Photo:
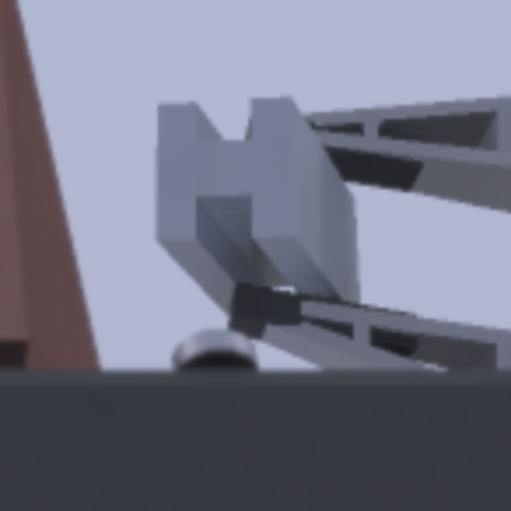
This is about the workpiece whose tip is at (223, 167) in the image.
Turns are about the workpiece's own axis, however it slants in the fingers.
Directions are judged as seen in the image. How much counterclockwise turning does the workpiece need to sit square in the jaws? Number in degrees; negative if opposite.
-6
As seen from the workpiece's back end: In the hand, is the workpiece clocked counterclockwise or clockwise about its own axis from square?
Clockwise
